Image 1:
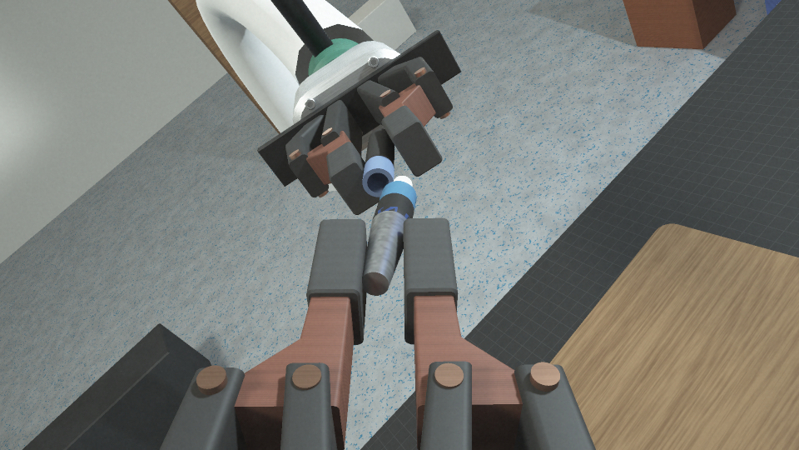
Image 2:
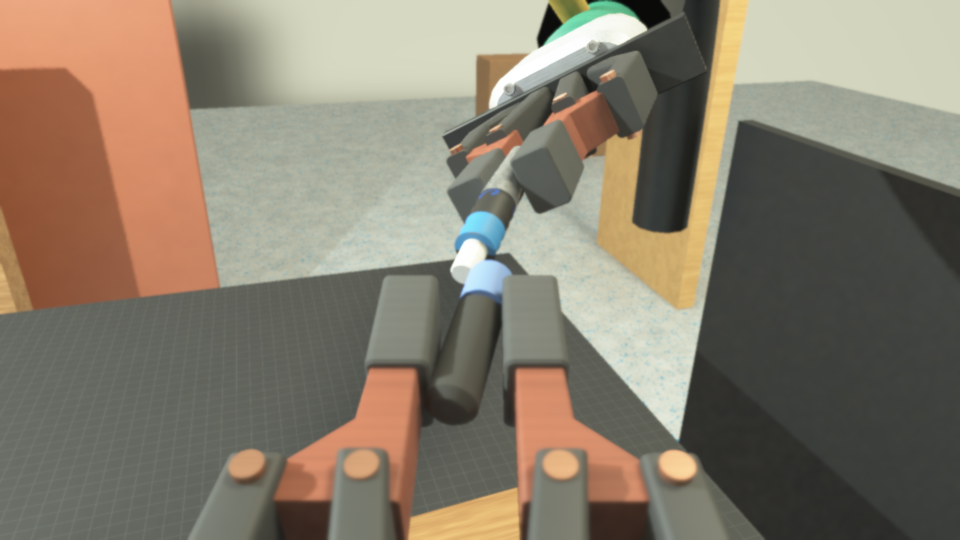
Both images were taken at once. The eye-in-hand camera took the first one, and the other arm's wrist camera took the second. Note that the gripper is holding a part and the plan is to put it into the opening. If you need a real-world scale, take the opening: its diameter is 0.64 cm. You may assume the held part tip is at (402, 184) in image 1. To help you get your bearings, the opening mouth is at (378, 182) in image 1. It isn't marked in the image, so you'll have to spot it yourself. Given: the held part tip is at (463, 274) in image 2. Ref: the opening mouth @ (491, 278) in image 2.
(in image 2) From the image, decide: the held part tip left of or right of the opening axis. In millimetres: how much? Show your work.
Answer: Tip at (463, 274), opening at (491, 278)
Gap along the axis ≈ 3.9 mm
Pushed straight in, it lands at (459, 285)
Its miss has a component of 28.2 px left
Scale that way ≈ 4.88 px/mm
Offset = 28.2 / 4.88 = 5.8 mm
Final answer: 5.8 mm left
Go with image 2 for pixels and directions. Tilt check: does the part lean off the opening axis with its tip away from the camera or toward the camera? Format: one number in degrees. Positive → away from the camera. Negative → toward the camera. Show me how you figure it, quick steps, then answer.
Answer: Tip at (463, 274)
30 mm back along its center line: (500, 197)
If it were straight, that would be at (489, 204)
The difference has a component of 10.3 px toward the camera
At about 3.49 px/mm, that's 10.3 / 3.49 = 3.0 mm
Its rear end leans asin(3.0 / 30) = 6° that way, so its tip points away from the camera
Final answer: 6
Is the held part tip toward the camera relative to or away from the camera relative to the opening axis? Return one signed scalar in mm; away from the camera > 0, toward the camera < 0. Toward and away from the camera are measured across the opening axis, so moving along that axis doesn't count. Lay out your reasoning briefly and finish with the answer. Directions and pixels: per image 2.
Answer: Image 2: tip at (463, 274), opening at (491, 278)
Image 1: tip at (402, 184), opening at (378, 182)
Let g be the gap along the axis, d the offset away from image 2's camera, and s the offset to the right in image 2
s ≈ -5.8 mm
In image 2 it looks -0.9 mm out along the axis: 0.61 g - 0.79 d - 0.03 s = -0.9
In image 1 it looks -0.2 mm out along the axis: 0.41 g + 0.55 d + 0.73 s = -0.2
Solving: g = 3.9 mm, d = 4.4 mm
Final answer: 4.4
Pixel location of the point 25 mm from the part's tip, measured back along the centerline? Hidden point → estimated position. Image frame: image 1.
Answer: (391, 224)
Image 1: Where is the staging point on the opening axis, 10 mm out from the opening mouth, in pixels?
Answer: (376, 197)
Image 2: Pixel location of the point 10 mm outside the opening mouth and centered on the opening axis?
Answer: (499, 251)
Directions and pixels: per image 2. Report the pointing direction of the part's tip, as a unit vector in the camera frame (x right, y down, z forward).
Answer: [-0.28, 0.62, -0.73]
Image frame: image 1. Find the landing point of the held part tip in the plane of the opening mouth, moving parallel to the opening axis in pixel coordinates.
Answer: (402, 178)
